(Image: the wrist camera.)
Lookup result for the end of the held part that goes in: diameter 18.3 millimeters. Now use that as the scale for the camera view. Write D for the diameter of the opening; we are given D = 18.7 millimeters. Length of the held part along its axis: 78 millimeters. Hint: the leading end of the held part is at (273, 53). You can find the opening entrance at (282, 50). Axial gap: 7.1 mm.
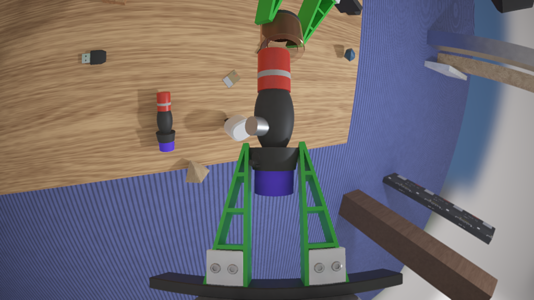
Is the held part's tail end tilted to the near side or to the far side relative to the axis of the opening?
far side
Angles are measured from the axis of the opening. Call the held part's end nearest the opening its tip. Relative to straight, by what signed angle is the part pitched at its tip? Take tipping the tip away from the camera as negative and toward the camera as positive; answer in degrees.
+22°
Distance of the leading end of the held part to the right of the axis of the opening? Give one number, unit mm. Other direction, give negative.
-5.2
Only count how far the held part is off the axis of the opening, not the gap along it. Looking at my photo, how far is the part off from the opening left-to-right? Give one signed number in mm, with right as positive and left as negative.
-5.2 mm
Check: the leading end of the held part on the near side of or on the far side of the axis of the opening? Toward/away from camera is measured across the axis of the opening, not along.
near side
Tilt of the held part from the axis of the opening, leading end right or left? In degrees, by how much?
2 degrees right
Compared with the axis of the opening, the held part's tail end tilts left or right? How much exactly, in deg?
2 degrees left
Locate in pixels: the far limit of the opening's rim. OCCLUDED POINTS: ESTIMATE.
(282, 60)
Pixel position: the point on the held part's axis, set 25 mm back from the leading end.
(274, 95)
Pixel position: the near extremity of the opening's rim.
(282, 39)
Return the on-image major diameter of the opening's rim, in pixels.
31
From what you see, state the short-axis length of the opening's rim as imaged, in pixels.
21
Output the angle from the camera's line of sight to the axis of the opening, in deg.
45
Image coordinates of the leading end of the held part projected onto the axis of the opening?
(283, 58)
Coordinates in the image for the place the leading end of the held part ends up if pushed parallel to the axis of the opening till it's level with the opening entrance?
(273, 44)
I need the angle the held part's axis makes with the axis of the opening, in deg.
22
